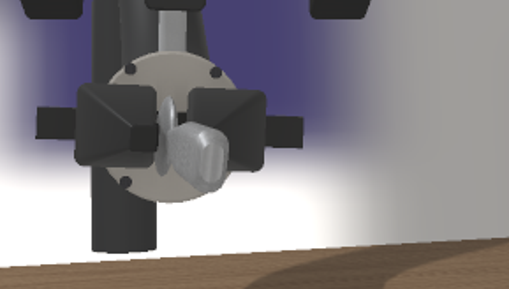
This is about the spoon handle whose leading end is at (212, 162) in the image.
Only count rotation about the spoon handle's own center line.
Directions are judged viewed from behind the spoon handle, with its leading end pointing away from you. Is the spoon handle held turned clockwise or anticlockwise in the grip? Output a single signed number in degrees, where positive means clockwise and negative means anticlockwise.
-4.0
